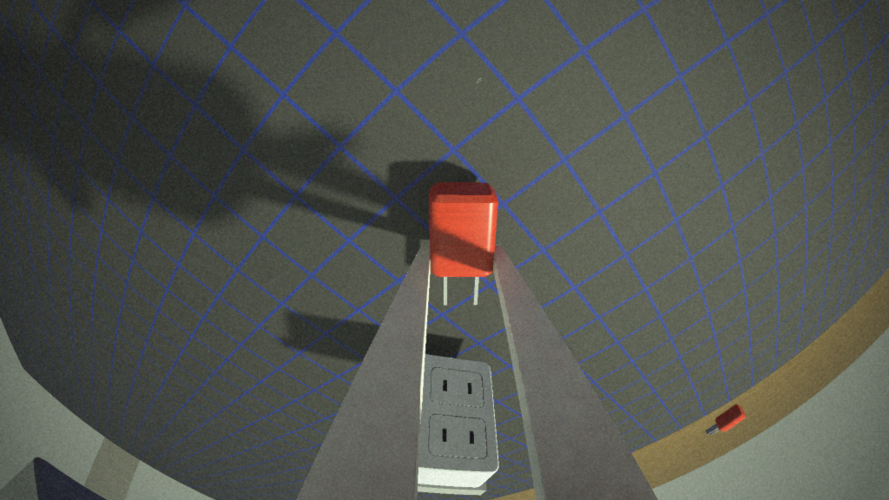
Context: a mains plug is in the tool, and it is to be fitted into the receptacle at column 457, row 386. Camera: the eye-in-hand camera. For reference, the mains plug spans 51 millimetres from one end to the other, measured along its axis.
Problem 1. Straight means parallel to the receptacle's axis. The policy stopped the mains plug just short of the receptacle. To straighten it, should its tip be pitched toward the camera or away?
Its tip should be pitched away from the camera.
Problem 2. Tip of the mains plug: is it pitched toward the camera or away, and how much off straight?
Toward, 2.3°
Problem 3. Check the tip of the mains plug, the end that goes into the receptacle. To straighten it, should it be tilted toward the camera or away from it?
Away from it
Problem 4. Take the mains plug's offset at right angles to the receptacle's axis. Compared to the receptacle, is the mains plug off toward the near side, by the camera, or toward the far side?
Toward the far side, 10 mm.
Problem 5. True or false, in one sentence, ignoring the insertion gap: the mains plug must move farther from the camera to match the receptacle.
False, it must not move farther from the camera.
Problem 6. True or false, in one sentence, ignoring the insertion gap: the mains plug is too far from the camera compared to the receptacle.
True, it is too far from the camera.
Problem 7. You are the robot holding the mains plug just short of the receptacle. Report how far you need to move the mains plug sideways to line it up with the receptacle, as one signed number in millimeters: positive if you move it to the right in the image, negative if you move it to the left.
+14 mm
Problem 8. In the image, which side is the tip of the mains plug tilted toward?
Right
